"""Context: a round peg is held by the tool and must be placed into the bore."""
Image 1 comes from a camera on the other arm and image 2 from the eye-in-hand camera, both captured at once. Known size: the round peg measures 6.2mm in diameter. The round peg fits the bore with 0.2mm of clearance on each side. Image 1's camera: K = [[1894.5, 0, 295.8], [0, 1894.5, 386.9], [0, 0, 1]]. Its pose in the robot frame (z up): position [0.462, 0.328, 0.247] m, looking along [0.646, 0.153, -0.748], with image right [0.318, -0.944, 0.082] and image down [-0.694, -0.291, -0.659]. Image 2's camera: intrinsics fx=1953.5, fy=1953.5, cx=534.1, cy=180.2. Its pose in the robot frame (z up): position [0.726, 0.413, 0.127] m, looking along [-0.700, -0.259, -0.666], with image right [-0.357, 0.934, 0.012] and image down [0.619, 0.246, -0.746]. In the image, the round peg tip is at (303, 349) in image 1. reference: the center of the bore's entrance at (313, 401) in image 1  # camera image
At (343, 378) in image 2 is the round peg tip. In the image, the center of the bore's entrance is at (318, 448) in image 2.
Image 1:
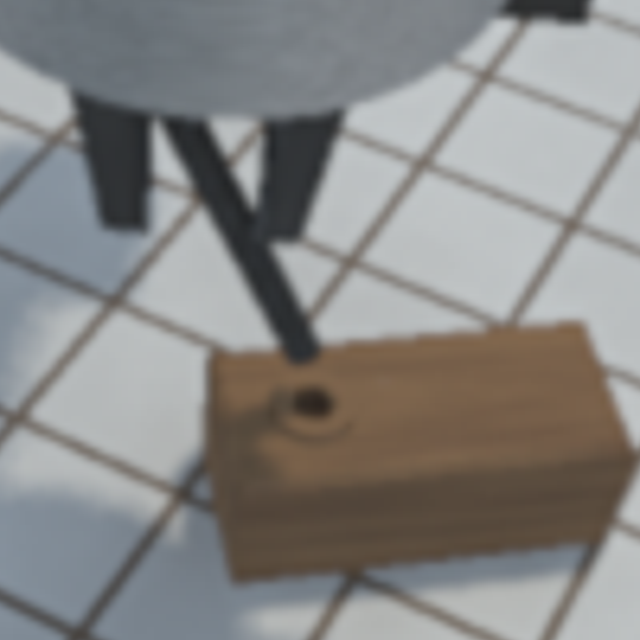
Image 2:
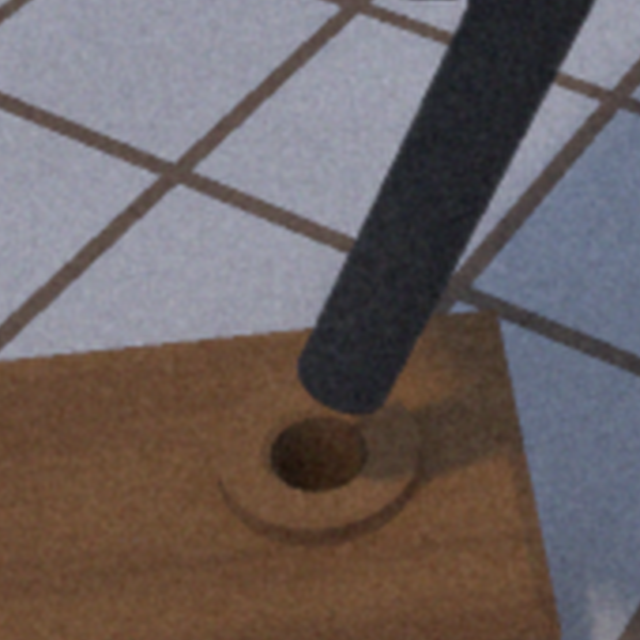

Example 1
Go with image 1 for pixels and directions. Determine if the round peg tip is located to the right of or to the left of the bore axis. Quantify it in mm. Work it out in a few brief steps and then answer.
Leading end at (303, 349), bore at (313, 401)
Gap along the axis ≈ 9.3 mm
Pushed straight in, it lands at (298, 390)
Its miss has a component of 16.7 px to the left
Scale that way ≈ 6.46 px/mm
Offset = 16.7 / 6.46 = 2.6 mm
Answer: 2.6 mm left

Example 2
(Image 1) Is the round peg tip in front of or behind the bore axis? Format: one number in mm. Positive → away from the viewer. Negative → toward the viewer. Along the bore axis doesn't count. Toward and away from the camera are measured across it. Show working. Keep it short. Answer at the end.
Image 1: leading end at (303, 349), bore at (313, 401)
Image 2: leading end at (343, 378), bore at (318, 448)
Let g be the gap along the axis, d the offset away from image 1's camera, and s the offset to the right in image 1
s ≈ -2.6 mm
In image 1 it looks 7.5 mm out along the axis: 0.66 g + 0.75 d + 0.01 s = 7.5
In image 2 it looks 4.2 mm out along the axis: 0.65 g - 0.73 d + 0.22 s = 4.2
Solving: g = 9.4 mm, d = 1.8 mm
Answer: 1.8

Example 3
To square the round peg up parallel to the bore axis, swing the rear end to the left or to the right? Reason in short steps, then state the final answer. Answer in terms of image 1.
Leading end at (303, 349)
50 mm back along its center line: (188, 132)
If it were straight, that would be at (335, 94)
The difference has a component of 140.2 px to the left
At about 7.61 px/mm, that's 140.2 / 7.61 = 18.4 mm
Its rear end leans asin(18.4 / 50) = 22° that way, so its leading end points to the right
Answer: right

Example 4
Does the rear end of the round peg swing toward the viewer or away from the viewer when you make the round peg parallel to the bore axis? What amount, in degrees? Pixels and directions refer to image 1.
8° away
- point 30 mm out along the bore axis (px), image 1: (332, 264)
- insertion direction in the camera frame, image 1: [-0.08, 0.66, 0.75]
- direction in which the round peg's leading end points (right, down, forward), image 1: [0.30, 0.56, 0.77]
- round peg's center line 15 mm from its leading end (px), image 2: (429, 205)
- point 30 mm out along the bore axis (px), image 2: (285, 102)
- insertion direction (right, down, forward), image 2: [-0.01, 0.75, 0.67]
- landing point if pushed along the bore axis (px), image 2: (350, 474)
